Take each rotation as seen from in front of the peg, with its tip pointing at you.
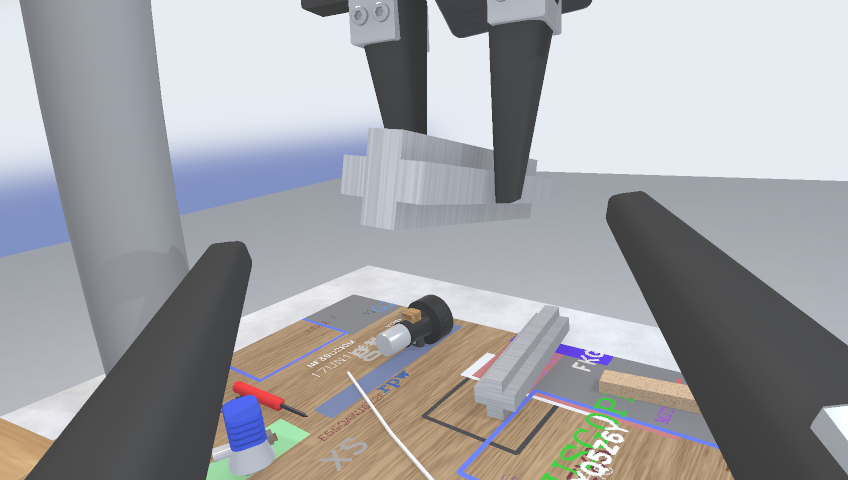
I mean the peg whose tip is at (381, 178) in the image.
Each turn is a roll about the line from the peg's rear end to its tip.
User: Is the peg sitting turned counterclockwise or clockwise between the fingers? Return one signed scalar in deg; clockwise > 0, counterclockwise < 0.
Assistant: 7

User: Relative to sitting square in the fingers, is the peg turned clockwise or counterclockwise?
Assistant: clockwise

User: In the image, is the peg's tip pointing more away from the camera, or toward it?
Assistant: toward
